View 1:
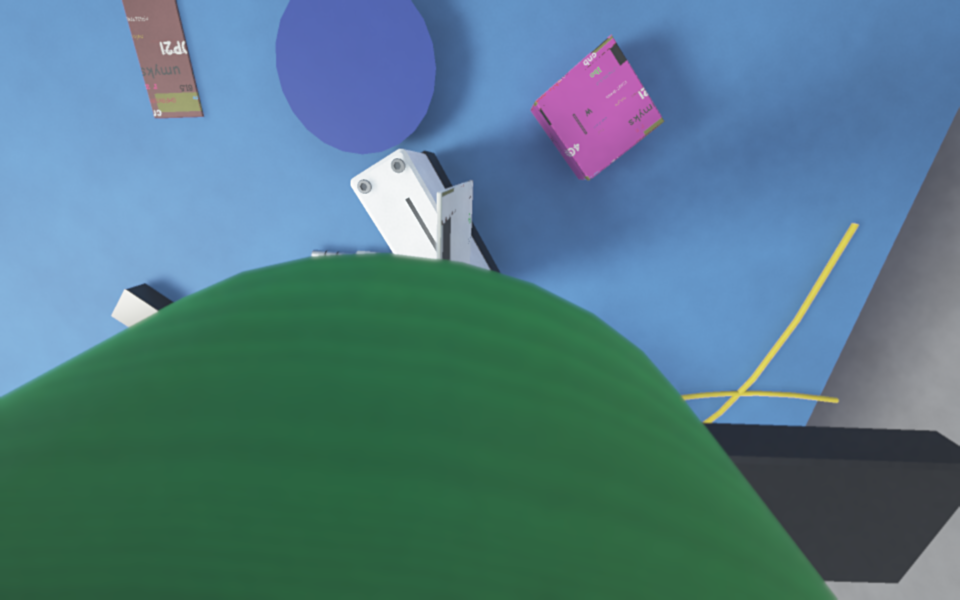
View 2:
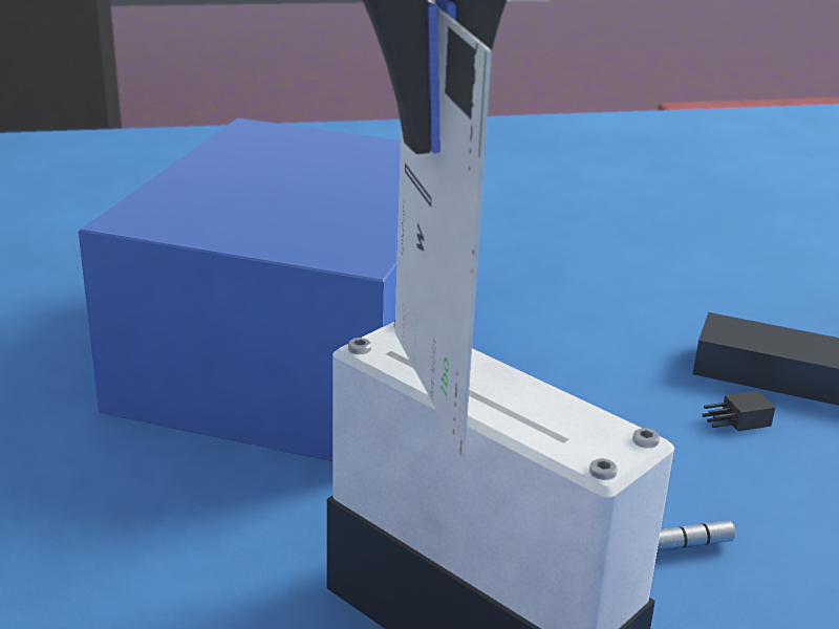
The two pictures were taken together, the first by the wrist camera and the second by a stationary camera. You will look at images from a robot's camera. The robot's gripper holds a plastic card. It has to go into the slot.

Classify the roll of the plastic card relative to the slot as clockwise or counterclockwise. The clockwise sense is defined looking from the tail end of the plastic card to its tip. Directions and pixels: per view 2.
clockwise

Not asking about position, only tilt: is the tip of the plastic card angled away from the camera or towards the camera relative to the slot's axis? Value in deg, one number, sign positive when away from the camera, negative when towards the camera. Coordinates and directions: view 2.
0

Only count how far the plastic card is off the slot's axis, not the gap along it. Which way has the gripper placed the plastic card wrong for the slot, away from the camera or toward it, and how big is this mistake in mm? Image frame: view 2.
Toward the camera, 9 mm.

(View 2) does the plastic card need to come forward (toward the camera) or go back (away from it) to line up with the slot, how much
back, 9 mm

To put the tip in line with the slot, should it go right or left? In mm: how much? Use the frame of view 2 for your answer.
right, 11 mm
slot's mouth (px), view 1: (440, 255)
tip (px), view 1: (469, 247)
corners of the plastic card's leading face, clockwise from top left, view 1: (470, 183), (472, 184), (468, 305), (466, 305)
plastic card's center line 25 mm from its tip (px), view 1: (464, 261)
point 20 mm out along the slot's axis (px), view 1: (433, 265)
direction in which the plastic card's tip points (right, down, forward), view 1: [0.05, -0.33, 0.94]
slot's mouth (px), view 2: (472, 394)
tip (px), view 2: (426, 389)
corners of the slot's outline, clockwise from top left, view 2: (385, 354), (391, 350), (569, 439), (563, 443)
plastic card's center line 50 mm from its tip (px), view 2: (436, 186)
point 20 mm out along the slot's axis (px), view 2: (477, 320)
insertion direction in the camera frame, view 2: [-0.04, 0.88, 0.47]
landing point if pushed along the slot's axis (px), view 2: (425, 412)
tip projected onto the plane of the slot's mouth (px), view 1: (470, 245)

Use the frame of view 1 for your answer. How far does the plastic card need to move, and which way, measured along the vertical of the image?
5 mm toward the bottom

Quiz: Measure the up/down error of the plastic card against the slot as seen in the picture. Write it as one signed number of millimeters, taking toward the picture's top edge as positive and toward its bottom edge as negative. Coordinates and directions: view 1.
+5 mm
